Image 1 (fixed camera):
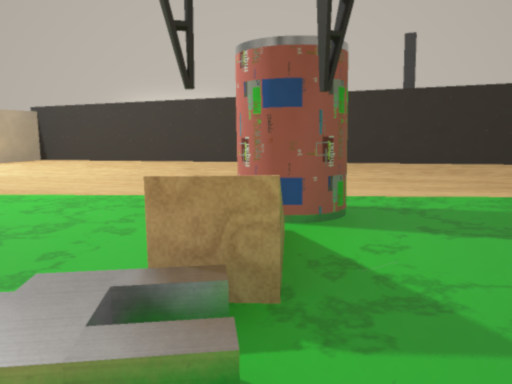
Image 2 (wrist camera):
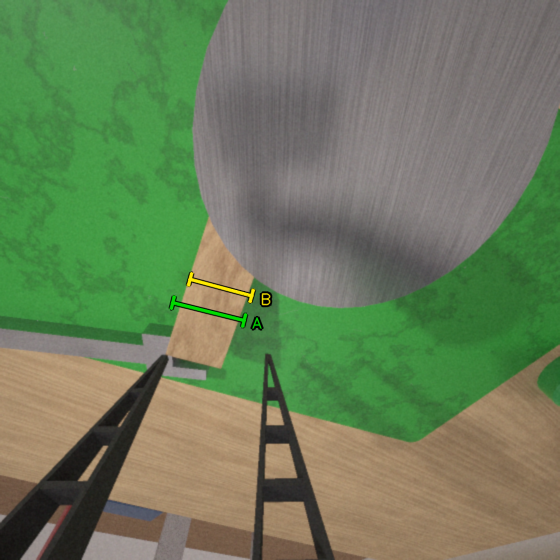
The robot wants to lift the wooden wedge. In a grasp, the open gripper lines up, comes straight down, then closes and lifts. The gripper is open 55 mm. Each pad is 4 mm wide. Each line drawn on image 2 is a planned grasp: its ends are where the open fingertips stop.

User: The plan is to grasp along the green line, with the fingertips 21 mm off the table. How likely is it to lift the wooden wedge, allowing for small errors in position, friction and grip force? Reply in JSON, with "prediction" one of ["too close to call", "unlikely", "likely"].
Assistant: {"prediction": "likely"}

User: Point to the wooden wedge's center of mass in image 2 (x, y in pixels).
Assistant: (213, 303)
